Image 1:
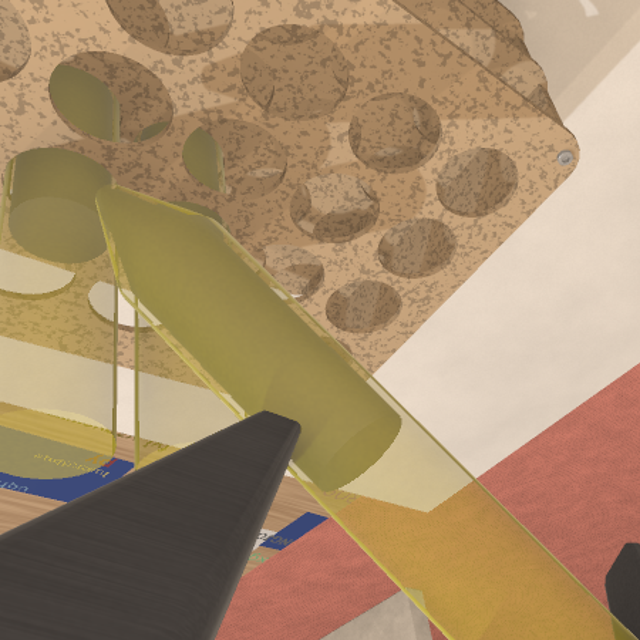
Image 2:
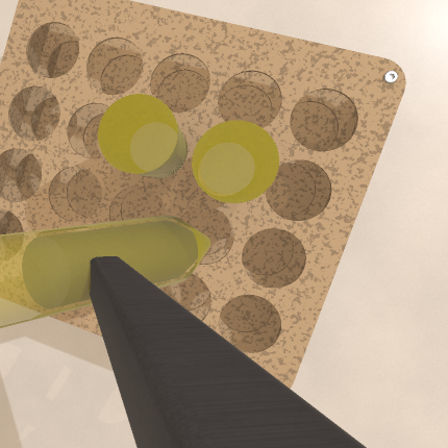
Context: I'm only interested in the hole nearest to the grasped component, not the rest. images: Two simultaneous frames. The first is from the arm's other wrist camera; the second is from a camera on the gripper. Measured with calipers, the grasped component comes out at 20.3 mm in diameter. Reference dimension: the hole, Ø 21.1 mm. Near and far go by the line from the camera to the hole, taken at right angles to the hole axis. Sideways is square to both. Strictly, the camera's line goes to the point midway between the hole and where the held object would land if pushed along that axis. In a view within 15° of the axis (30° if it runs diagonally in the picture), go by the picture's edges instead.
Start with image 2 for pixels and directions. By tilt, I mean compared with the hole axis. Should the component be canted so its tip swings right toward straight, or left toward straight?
Left
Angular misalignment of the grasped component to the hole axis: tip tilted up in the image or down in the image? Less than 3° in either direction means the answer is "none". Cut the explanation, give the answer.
none
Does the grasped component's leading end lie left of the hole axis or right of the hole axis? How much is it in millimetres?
right, 0.3 mm
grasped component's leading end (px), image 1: (109, 195)
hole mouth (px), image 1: (113, 102)
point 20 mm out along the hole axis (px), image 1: (111, 167)
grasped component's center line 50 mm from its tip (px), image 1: (295, 385)
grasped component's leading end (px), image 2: (203, 243)
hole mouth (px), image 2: (203, 235)
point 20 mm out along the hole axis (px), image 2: (202, 240)
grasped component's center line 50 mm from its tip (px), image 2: (92, 263)
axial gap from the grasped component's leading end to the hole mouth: 28.0 mm
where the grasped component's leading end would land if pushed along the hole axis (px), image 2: (204, 235)
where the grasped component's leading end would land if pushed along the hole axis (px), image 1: (111, 102)
